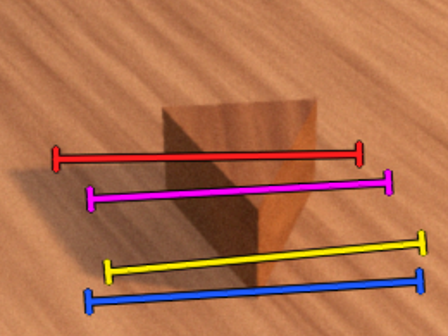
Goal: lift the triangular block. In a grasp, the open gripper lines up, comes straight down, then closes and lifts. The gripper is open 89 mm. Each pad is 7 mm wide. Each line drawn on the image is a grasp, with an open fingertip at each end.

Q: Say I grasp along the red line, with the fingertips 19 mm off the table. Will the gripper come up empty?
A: No
